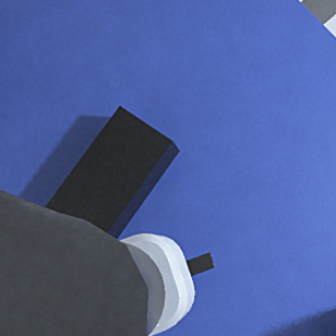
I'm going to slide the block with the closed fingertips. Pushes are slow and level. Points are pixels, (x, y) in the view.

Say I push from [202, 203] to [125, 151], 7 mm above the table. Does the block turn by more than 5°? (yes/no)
yes
